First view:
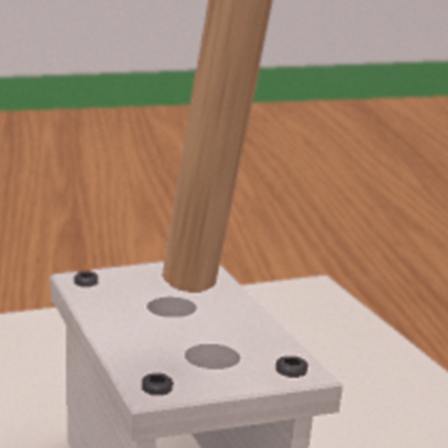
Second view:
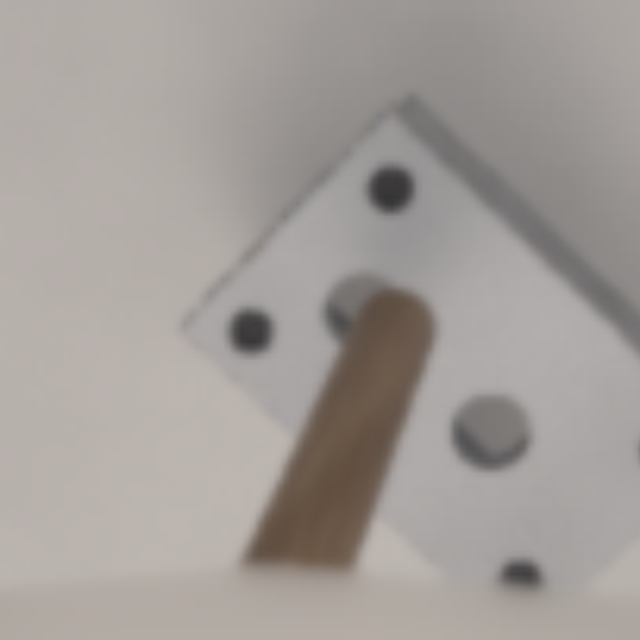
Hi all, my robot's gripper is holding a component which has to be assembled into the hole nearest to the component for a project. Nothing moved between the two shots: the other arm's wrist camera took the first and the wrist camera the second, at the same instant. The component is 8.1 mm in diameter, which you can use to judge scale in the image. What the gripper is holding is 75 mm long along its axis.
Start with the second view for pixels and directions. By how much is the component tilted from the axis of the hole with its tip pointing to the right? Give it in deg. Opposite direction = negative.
5
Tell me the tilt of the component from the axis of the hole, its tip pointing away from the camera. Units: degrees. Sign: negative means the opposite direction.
-4
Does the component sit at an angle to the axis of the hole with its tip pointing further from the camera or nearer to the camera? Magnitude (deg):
nearer, 4°
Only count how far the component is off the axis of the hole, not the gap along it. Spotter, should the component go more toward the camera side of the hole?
No
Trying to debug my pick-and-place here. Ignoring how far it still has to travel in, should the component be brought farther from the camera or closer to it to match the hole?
Farther
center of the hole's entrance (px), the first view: (212, 356)
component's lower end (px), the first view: (188, 283)
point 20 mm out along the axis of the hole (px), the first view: (221, 234)
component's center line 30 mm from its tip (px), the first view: (225, 79)
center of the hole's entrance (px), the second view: (364, 313)
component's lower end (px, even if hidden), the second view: (396, 325)
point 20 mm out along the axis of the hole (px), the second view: (353, 368)
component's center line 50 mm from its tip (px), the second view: (310, 536)
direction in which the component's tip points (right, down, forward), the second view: [0.19, -0.42, 0.89]
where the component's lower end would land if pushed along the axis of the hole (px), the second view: (401, 293)
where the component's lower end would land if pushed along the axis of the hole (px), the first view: (183, 355)
